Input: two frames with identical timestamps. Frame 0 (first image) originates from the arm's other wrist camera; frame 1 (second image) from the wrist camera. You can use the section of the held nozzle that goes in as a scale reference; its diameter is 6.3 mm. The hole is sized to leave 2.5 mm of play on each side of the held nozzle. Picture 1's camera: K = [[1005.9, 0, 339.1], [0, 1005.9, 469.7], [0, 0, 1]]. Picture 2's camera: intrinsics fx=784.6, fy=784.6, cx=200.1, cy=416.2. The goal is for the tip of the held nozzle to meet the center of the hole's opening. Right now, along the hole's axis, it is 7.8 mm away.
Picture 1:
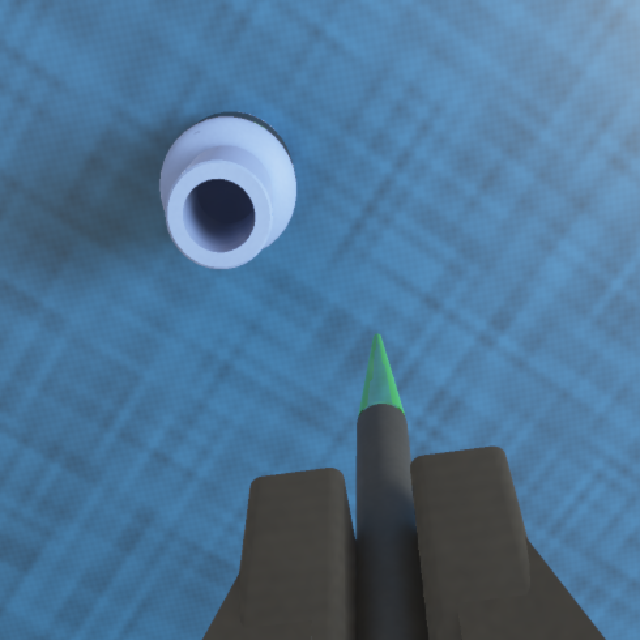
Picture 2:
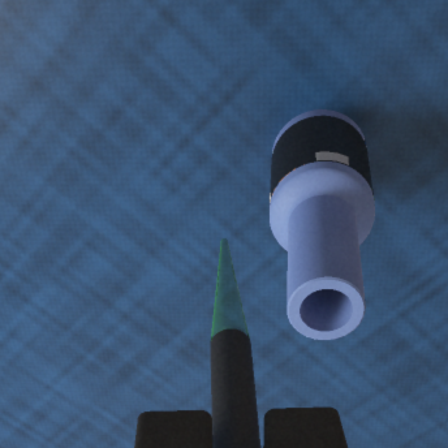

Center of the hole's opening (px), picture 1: (219, 216)
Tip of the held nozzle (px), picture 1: (377, 337)
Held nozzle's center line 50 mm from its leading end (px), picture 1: (384, 481)
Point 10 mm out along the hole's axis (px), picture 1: (215, 224)
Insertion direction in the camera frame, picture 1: [-0.06, -0.37, 0.93]
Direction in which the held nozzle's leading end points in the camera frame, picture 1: [0.02, -0.45, 0.90]
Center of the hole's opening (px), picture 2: (326, 310)
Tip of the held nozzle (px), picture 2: (224, 241)
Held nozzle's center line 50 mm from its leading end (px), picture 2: (234, 407)
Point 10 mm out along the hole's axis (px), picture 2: (327, 339)
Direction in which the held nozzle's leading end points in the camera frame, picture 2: [-0.01, -0.65, 0.76]
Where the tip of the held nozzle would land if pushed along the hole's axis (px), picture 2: (226, 220)
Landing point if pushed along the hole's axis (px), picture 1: (372, 326)

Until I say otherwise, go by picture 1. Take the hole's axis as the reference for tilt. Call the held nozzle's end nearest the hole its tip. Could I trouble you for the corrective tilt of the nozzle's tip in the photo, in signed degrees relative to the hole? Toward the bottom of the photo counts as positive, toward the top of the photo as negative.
+5°

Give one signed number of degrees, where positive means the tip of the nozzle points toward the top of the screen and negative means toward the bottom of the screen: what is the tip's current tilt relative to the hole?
5

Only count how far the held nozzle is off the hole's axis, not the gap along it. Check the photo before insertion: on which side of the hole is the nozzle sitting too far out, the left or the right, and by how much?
The right, 24 mm

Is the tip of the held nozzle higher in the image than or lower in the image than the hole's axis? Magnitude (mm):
Lower, 18 mm

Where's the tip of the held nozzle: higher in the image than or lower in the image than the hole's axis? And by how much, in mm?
Lower, 18 mm

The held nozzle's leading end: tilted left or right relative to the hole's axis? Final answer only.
Right

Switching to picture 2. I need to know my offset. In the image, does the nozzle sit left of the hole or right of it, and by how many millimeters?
Left of it, 21 mm

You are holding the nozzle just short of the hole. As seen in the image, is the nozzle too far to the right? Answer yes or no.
No
